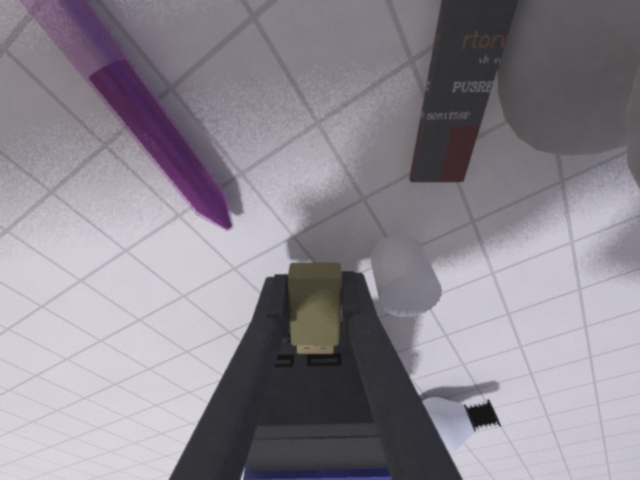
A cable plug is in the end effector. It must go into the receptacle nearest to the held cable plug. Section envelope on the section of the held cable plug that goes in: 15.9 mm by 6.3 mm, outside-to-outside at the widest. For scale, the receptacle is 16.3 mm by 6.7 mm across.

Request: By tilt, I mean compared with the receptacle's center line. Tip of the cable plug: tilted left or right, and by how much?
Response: Left by 4°

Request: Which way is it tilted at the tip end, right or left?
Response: left

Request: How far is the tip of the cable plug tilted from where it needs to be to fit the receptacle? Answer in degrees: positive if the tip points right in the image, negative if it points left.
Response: -4°

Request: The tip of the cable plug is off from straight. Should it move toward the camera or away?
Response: away

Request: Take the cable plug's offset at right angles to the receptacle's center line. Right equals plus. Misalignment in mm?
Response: -4 mm

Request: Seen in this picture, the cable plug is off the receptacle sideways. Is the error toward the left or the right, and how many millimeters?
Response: Toward the left, 4 mm

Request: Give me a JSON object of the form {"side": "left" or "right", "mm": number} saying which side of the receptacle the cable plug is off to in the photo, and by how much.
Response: {"side": "left", "mm": 4}

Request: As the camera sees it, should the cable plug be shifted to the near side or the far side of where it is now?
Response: the far side
